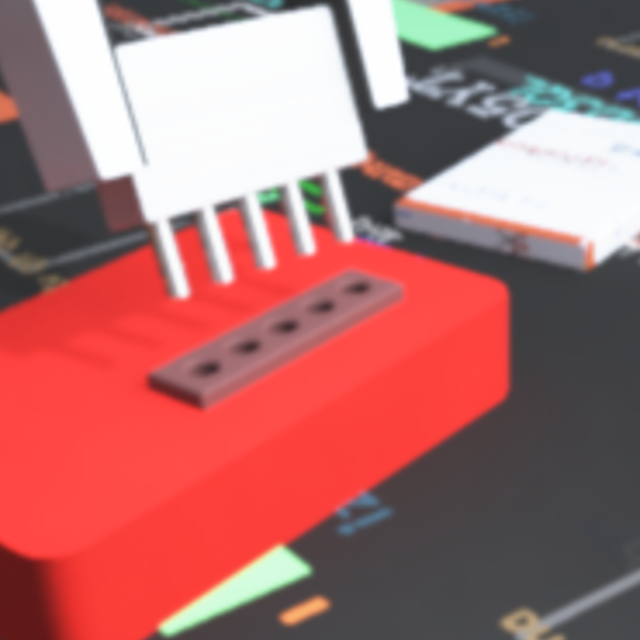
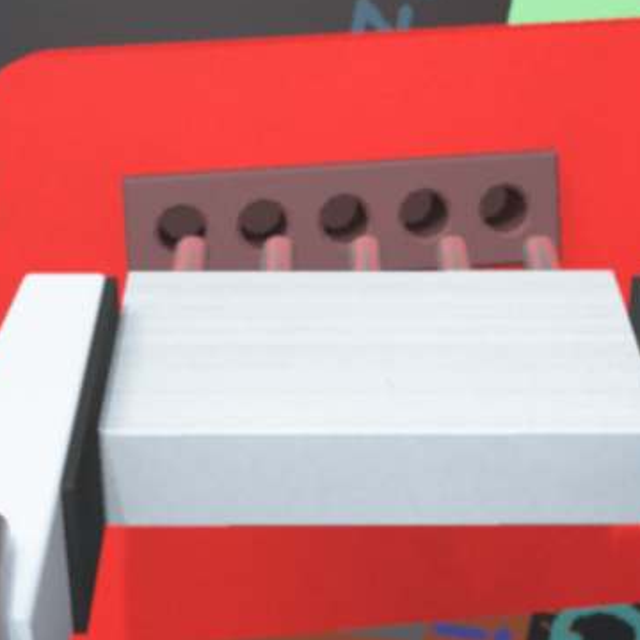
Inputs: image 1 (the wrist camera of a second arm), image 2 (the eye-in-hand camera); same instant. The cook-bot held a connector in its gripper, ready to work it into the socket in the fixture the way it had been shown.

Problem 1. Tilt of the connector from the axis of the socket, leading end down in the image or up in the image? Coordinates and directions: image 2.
Up
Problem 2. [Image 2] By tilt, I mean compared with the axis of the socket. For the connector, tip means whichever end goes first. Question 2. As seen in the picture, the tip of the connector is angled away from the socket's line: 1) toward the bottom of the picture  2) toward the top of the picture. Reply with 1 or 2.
2
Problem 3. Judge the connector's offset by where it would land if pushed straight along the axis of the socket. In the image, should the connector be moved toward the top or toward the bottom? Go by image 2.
Top
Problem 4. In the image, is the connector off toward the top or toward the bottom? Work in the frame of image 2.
Bottom
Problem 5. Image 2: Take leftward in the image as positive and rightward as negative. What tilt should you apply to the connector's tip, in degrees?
4.6°
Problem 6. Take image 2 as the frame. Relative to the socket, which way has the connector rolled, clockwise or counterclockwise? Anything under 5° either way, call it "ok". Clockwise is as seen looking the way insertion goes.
ok
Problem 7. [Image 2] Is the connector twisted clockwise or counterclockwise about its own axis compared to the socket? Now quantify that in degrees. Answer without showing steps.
2.2° clockwise
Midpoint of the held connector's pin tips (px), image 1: (264, 267)
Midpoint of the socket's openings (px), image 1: (281, 325)
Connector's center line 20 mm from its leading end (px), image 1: (226, 126)
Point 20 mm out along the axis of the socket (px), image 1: (269, 194)
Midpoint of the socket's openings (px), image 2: (345, 221)
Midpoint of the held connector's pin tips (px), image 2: (365, 250)
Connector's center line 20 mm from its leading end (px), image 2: (374, 378)
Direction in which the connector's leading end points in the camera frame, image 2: [-0.01, -0.45, 0.89]
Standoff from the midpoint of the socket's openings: 9.0 mm
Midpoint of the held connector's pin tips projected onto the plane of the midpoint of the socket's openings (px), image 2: (354, 235)
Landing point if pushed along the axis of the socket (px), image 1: (270, 324)
